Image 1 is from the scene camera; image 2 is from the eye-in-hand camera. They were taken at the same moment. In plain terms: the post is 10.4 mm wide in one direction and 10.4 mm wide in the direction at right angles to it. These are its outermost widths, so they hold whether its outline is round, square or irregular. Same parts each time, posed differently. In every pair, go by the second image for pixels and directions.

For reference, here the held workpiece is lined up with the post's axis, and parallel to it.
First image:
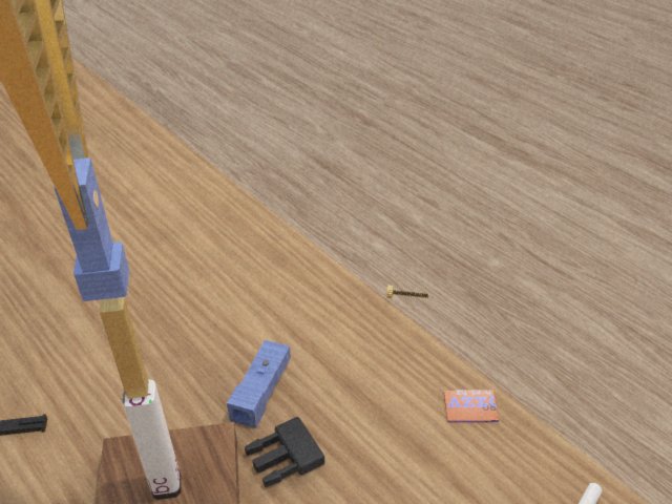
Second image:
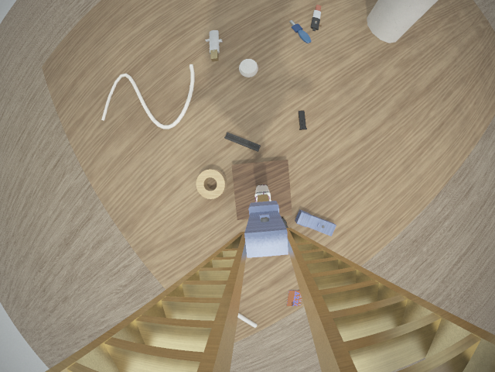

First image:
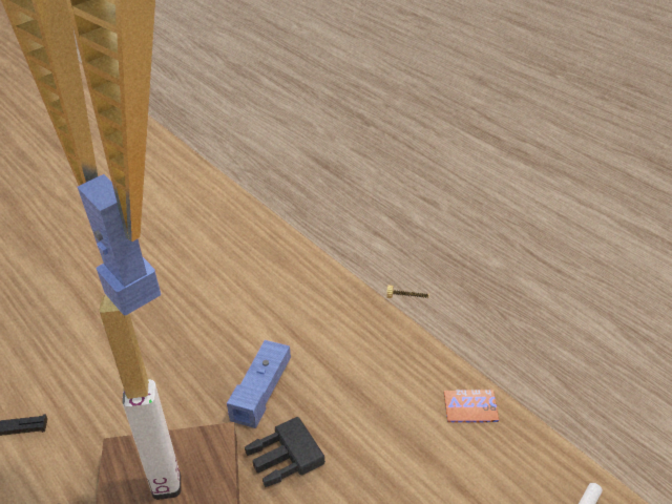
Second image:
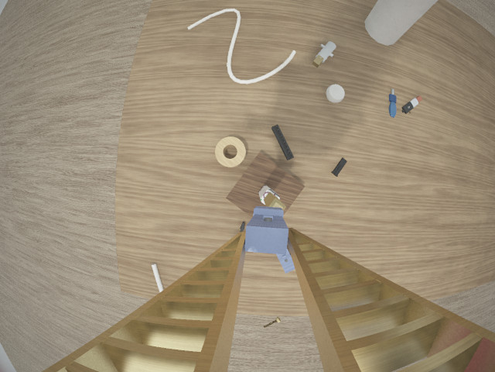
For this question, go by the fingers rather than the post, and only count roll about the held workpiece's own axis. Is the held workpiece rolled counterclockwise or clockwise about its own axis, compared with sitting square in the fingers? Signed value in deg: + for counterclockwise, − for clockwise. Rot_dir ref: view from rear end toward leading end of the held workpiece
-9.1

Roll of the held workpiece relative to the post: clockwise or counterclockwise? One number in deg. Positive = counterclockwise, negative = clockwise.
32.8

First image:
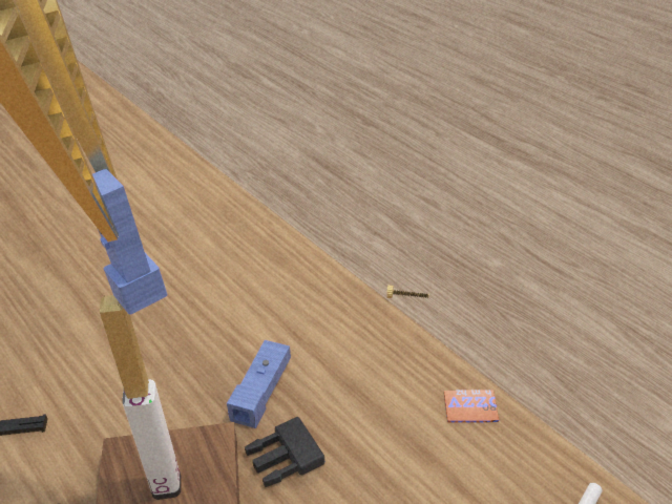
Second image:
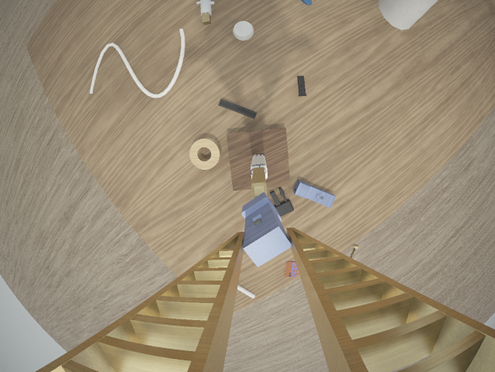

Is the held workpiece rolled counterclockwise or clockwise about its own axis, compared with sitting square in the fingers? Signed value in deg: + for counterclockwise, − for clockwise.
28.7

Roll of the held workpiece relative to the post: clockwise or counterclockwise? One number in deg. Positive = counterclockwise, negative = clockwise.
28.6

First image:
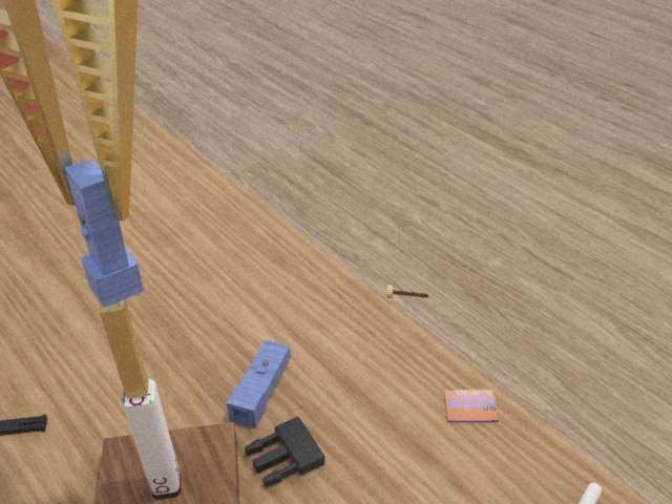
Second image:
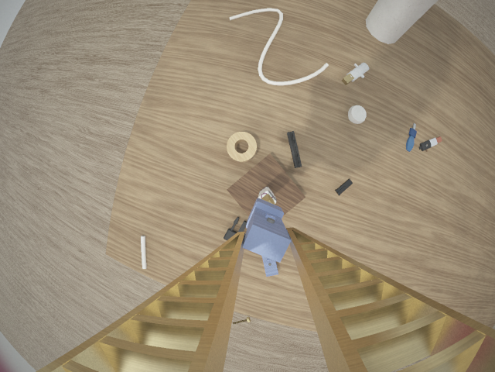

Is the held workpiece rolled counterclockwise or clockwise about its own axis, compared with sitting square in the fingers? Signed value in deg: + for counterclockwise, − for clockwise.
-28.5

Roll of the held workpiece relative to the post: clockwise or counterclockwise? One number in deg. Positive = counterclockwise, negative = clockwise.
26.9

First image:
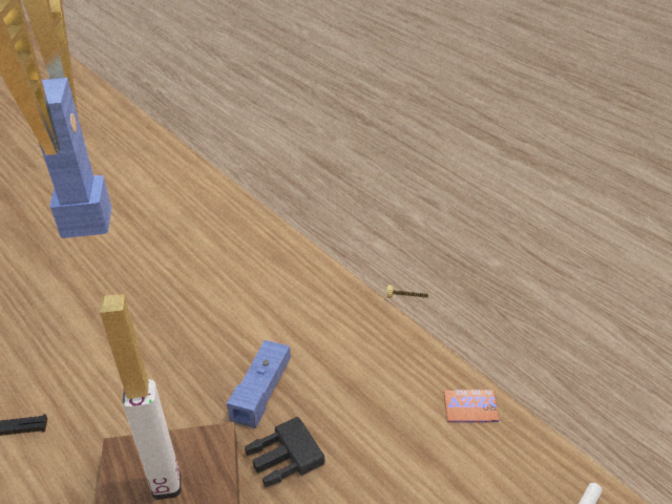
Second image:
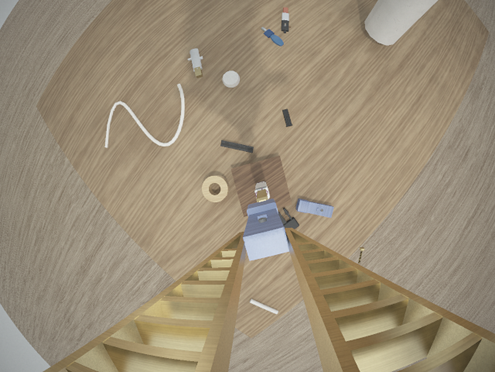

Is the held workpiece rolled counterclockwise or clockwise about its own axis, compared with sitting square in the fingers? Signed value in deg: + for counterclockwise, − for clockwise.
9.5

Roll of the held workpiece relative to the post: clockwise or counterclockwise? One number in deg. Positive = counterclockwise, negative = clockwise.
0.0

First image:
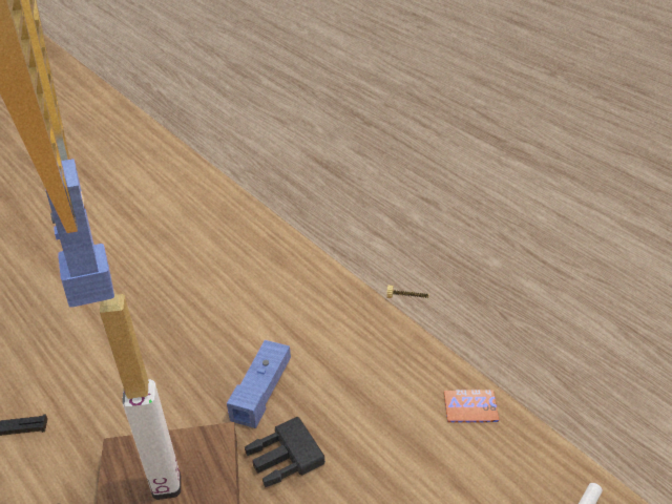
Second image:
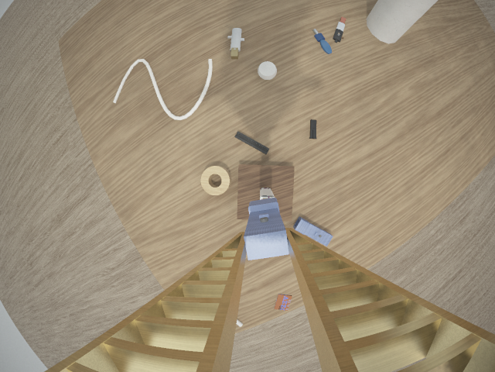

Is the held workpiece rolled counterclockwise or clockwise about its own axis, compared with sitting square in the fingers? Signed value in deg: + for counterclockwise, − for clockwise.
4.3

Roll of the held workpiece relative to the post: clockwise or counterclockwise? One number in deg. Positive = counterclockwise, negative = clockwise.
11.5
